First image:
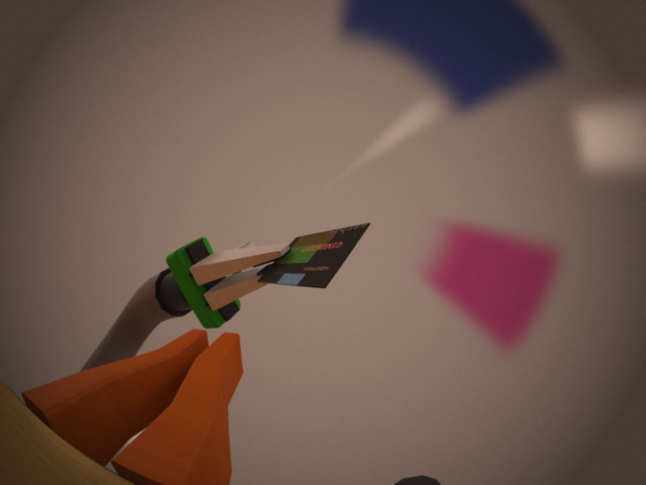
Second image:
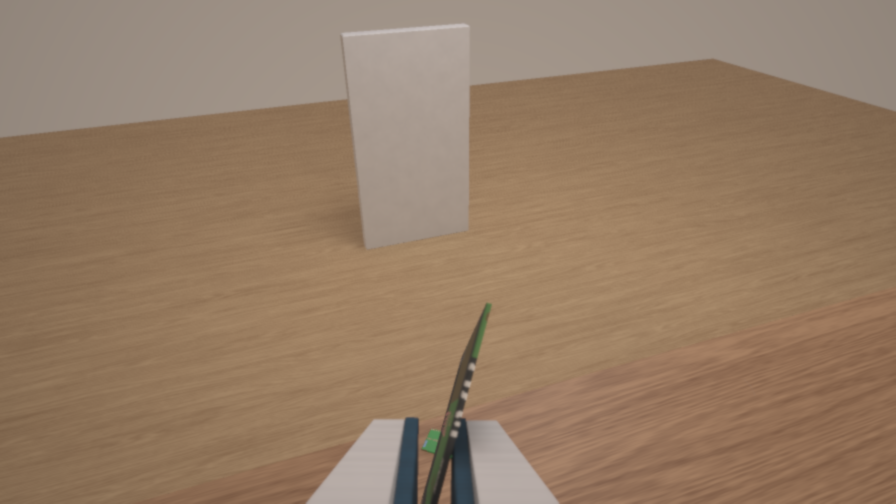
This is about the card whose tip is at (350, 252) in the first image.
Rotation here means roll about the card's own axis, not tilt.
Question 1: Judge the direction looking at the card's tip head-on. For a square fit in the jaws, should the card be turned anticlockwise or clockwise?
Clockwise
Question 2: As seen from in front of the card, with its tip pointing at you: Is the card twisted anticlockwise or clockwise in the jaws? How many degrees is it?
Anticlockwise, 16°
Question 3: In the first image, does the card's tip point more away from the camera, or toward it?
Toward
